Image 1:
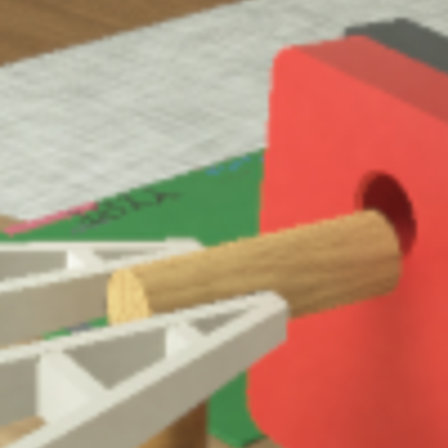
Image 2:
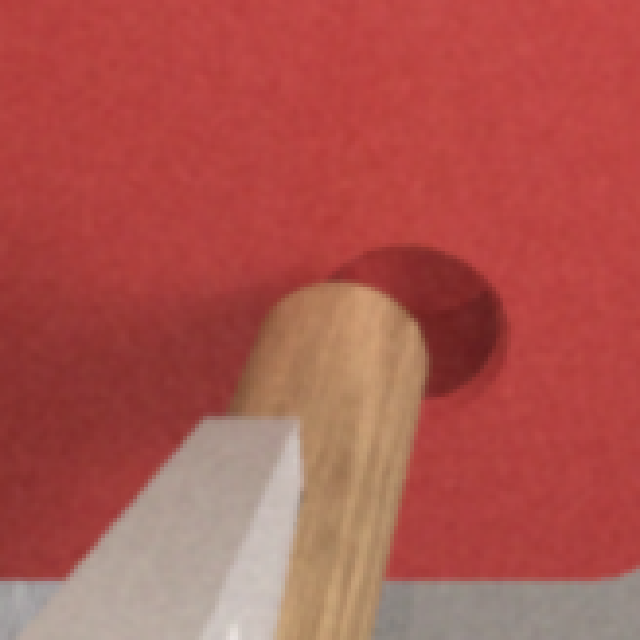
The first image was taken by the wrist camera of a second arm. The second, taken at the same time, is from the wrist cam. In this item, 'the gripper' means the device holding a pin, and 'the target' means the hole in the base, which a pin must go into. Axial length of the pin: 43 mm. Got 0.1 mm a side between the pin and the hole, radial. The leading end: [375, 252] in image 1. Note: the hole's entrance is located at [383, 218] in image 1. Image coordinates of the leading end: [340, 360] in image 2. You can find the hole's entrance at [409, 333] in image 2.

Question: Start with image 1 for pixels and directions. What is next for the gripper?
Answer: Swing the pin's rear end 3° closer to the camera, pivoting on its leading end. Shift the pin 4.8 mm up in the image and 1.7 mm closer to the camera. Then slide it straight in.

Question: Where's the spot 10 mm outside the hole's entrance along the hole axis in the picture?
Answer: [333, 230]

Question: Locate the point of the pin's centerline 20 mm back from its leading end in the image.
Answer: [267, 279]

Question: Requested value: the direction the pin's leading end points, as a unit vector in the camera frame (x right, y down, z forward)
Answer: [0.81, -0.11, 0.57]

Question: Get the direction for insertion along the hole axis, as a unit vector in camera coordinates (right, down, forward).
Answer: [0.78, -0.10, 0.62]

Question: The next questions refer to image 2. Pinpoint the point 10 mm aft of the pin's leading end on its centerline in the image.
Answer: [315, 444]

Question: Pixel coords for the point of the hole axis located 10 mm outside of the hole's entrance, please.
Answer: [393, 420]

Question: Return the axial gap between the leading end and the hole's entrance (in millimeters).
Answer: 1.9

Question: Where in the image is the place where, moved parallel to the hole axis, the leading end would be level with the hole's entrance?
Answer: [344, 345]

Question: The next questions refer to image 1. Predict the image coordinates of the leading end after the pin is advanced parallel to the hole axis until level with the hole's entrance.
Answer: [385, 250]
